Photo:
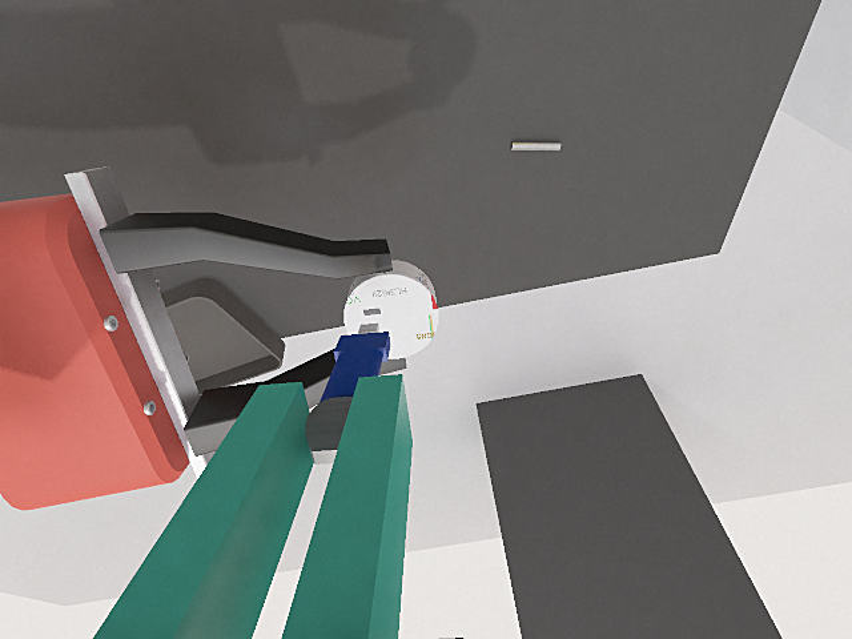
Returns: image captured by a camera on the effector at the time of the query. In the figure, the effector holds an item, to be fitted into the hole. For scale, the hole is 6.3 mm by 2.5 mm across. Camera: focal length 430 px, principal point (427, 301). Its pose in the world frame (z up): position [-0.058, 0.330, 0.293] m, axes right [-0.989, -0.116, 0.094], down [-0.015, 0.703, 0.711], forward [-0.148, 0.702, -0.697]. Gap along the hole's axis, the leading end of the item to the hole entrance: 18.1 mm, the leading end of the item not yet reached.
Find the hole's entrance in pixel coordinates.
(372, 311)
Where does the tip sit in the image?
(370, 326)
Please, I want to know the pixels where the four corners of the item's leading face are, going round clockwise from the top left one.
(360, 324), (378, 322), (379, 328), (361, 330)
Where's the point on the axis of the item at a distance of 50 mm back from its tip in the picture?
(337, 428)
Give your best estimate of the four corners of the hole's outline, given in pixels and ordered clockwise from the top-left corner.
(363, 309), (380, 307), (381, 313), (364, 315)
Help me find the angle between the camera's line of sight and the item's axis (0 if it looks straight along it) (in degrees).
28 deg
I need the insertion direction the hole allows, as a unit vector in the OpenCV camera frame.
[-0.06, -0.41, 0.91]
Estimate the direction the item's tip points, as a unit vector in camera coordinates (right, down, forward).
[0.02, -0.40, 0.92]
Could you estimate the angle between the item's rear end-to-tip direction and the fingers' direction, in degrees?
0 deg
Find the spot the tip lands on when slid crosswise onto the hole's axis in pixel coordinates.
(368, 335)
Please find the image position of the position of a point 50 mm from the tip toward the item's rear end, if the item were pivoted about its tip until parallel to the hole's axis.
(355, 430)
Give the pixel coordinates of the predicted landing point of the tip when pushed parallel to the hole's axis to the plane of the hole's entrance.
(373, 303)
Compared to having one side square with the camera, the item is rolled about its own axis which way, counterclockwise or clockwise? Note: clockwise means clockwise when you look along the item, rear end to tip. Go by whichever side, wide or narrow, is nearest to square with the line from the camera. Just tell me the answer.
Counterclockwise
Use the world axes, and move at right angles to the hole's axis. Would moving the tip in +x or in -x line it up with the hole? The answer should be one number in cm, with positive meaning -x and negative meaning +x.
-0.04
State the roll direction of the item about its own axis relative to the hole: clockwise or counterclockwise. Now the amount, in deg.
0 deg
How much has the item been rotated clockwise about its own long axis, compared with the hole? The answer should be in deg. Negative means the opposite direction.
0
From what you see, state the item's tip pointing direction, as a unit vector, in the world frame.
[-0.15, 0.36, -0.92]
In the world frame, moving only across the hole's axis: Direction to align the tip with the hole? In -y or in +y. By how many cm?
+y, 0.31 cm
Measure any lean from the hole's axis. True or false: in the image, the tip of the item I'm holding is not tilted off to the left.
True
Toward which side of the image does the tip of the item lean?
Right
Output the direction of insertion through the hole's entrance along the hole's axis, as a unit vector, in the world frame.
[-0.07, 0.36, -0.93]
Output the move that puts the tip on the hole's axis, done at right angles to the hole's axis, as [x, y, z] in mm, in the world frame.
[0.4, 3.1, 1.2]
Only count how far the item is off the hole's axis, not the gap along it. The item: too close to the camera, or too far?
Too close
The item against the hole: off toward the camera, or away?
toward the camera
